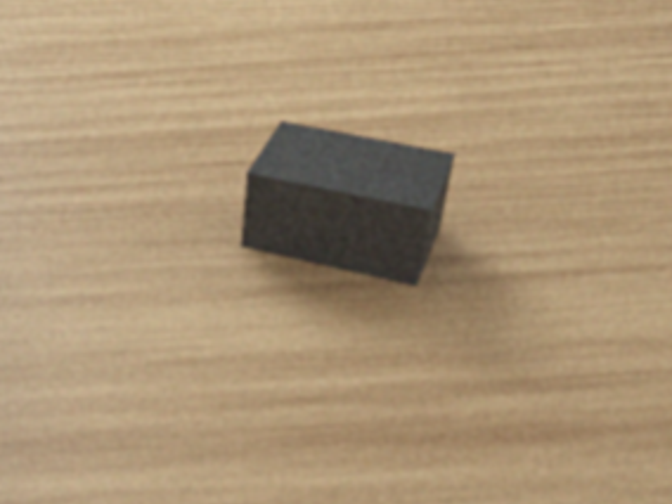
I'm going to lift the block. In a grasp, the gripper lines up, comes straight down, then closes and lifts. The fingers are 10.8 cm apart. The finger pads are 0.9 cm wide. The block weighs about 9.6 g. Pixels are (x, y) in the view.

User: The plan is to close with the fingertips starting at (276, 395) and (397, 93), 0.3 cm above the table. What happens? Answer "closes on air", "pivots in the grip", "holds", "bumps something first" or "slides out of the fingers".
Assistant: holds
